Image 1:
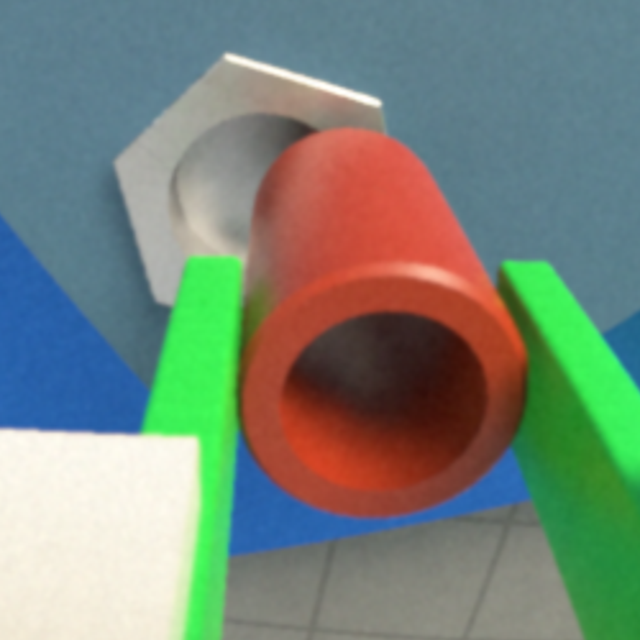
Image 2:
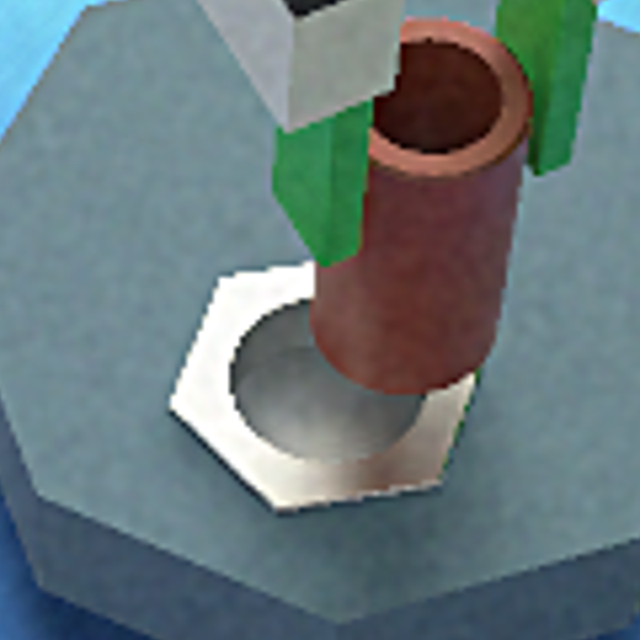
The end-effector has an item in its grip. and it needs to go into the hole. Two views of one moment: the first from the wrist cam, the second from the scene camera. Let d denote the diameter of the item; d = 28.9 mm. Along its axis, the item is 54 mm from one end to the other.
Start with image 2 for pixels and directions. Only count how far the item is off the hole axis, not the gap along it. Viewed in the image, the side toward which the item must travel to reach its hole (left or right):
Left
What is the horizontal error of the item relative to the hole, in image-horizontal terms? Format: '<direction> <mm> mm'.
right 10.4 mm
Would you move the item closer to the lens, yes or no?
Yes
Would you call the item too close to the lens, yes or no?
No
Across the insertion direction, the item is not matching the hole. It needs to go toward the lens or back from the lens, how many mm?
Toward the lens, 7.5 mm.
